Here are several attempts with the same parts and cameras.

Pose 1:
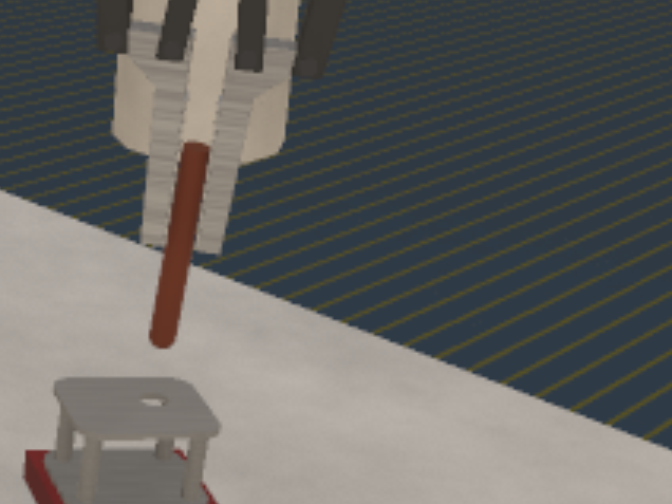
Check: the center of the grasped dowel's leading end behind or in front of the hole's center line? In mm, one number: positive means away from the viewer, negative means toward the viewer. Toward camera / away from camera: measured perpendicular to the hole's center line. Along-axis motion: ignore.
9

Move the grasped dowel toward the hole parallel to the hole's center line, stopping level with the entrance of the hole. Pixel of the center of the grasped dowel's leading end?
(154, 386)

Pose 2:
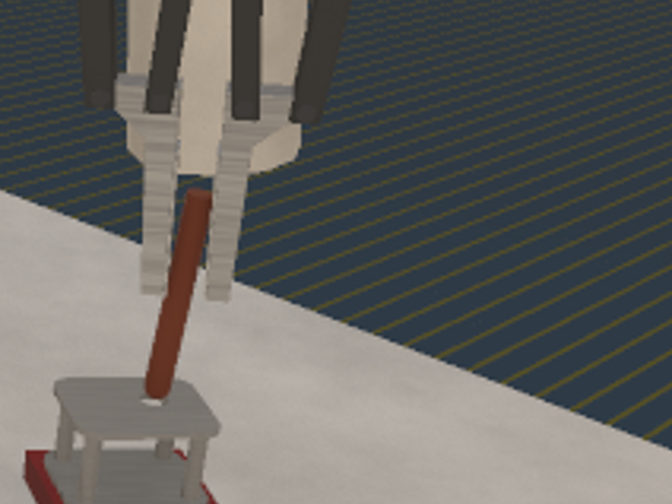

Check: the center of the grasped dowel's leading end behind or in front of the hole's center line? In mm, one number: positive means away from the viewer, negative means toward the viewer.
-2

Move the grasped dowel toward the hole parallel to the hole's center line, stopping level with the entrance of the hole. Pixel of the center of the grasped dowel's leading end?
(154, 401)

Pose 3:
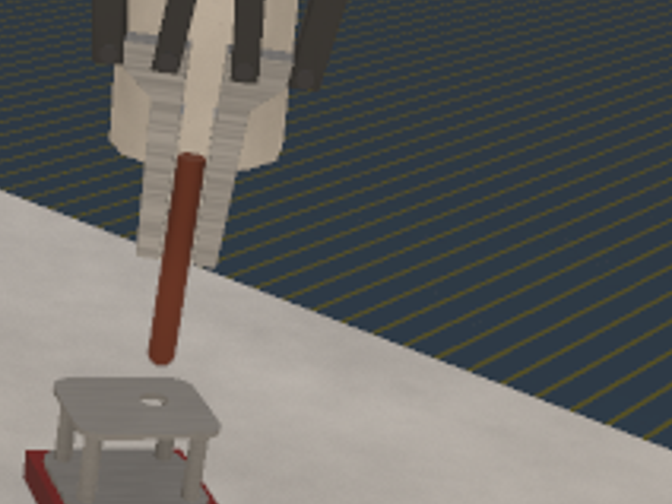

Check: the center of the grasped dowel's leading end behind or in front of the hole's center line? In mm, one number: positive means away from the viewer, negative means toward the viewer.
0

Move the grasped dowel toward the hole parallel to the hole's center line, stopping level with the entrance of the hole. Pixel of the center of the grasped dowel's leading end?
(154, 399)

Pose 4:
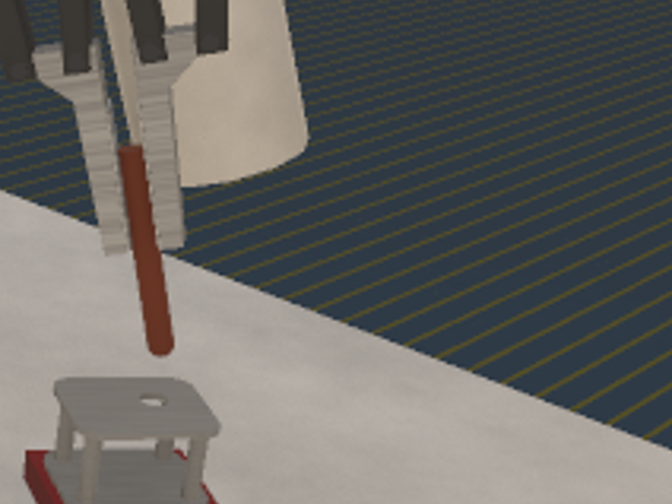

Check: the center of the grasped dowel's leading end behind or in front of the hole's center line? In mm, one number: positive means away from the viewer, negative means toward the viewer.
5

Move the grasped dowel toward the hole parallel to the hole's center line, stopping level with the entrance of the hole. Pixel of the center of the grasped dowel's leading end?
(156, 392)

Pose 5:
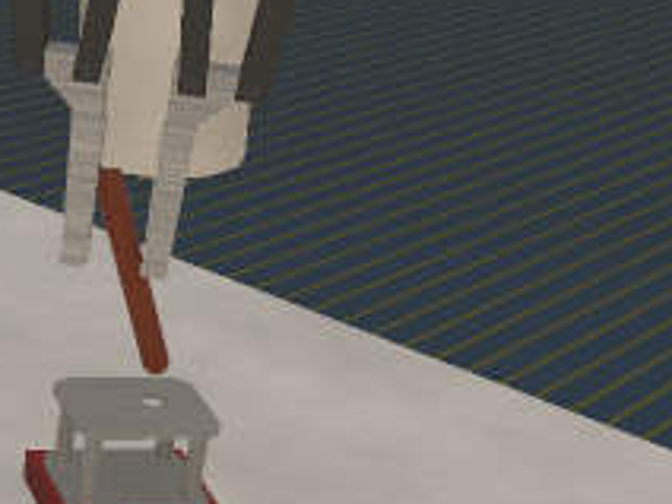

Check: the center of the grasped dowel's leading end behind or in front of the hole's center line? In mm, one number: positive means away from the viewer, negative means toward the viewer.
0

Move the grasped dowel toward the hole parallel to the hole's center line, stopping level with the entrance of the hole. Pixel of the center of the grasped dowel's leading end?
(154, 399)

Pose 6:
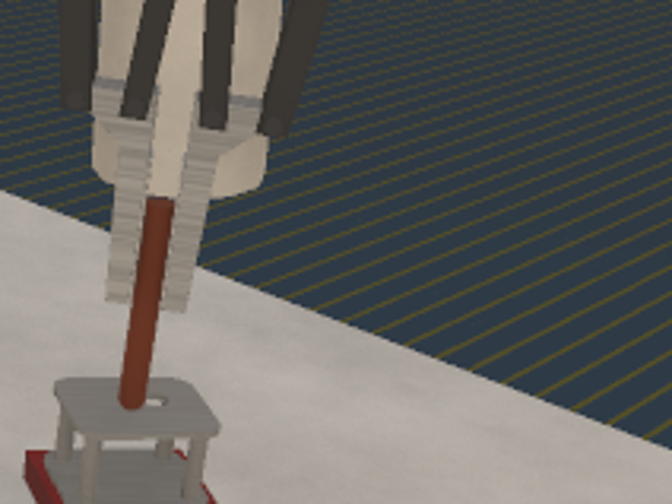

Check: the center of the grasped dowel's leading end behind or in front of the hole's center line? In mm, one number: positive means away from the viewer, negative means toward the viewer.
-9

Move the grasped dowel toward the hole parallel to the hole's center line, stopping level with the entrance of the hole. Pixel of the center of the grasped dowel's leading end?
(130, 409)

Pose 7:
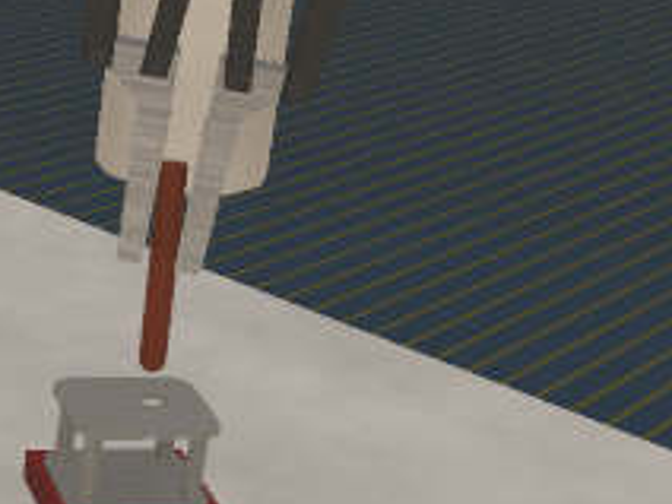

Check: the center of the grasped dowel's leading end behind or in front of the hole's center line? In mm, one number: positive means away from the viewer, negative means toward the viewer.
1

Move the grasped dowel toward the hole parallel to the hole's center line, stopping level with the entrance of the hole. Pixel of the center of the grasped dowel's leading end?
(147, 397)

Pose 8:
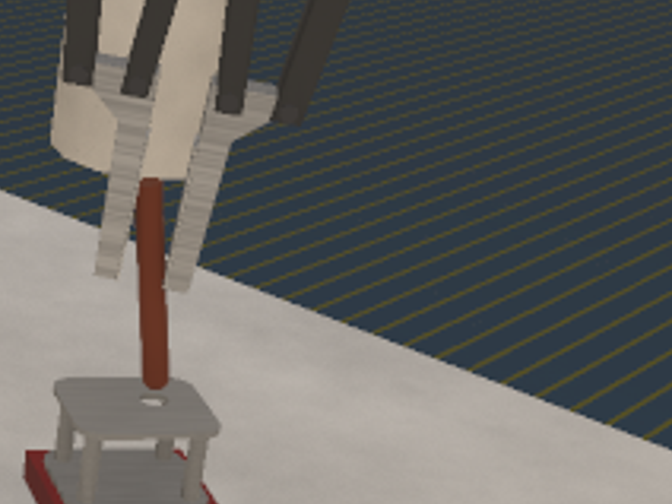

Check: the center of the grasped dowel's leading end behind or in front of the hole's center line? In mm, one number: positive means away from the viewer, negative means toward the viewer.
0

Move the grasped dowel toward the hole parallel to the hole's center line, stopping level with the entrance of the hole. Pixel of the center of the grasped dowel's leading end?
(154, 399)
